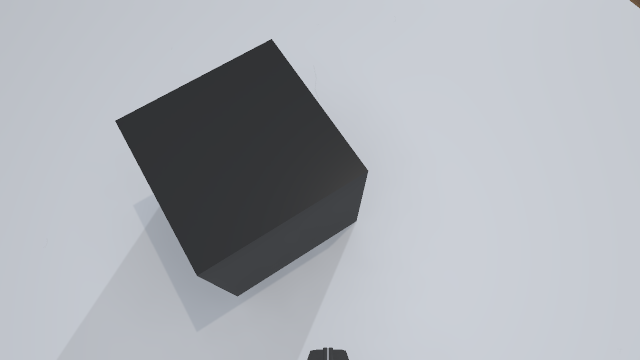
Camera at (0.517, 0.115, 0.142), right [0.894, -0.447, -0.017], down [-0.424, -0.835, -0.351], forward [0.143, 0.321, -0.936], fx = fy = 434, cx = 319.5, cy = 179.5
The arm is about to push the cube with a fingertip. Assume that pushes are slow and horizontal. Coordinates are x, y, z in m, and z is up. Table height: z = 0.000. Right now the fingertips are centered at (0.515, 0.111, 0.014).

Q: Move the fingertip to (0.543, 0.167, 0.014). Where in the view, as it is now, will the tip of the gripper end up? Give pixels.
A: (327, 151)

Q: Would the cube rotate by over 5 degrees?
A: Yes

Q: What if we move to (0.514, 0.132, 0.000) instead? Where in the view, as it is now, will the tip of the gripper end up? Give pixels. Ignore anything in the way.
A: (294, 295)
